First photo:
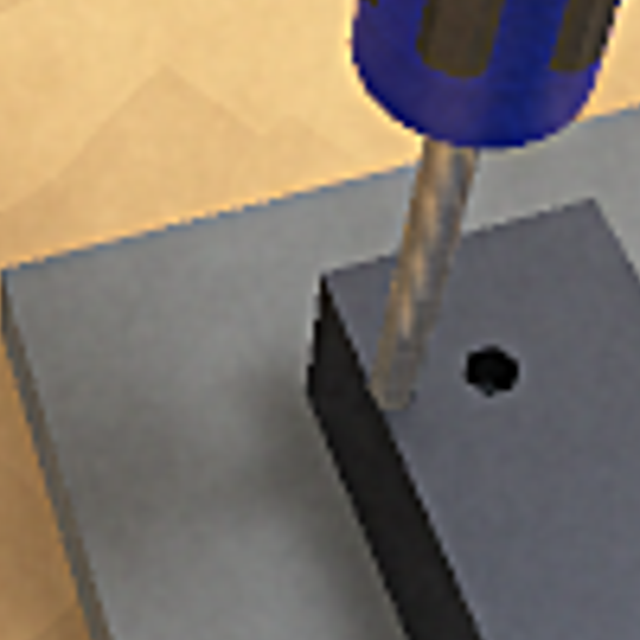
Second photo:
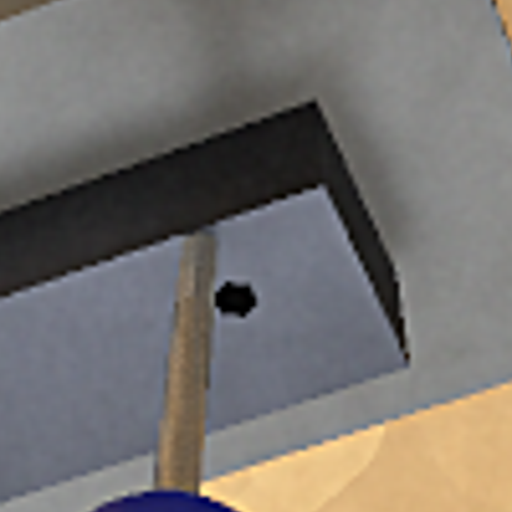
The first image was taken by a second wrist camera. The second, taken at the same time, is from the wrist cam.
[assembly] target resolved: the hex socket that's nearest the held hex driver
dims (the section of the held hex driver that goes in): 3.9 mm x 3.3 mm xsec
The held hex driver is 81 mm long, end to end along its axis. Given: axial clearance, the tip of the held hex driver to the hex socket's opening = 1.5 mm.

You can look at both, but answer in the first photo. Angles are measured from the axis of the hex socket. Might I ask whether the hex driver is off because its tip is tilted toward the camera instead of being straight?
No

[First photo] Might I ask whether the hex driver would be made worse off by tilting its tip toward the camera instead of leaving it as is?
No

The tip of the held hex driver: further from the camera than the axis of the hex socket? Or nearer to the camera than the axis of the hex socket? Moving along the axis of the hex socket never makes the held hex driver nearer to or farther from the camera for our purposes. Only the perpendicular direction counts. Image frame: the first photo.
nearer

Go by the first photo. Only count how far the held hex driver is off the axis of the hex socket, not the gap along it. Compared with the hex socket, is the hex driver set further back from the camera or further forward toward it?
Further forward

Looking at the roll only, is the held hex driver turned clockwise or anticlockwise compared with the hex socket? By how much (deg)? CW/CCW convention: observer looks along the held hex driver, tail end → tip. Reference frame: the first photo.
Hard to tell from this view: probably between 44.0° clockwise and 13.0° clockwise. A closer look or another angle would help.

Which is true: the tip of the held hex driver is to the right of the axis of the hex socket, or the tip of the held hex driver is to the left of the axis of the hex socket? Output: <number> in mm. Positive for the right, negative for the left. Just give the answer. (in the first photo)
-7

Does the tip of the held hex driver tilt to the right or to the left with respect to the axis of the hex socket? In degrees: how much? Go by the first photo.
1.9° left
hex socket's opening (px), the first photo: [491, 371]
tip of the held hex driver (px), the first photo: [393, 391]
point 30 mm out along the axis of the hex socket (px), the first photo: [551, 111]
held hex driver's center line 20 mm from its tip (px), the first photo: [431, 232]
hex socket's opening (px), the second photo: [235, 299]
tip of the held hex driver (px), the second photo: [200, 245]
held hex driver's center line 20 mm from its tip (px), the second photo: [186, 389]
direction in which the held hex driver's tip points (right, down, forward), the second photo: [-0.02, -0.54, 0.84]
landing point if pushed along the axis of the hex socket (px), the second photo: [201, 236]
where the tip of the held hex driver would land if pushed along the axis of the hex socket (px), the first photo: [390, 403]

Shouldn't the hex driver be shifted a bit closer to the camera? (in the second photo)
No
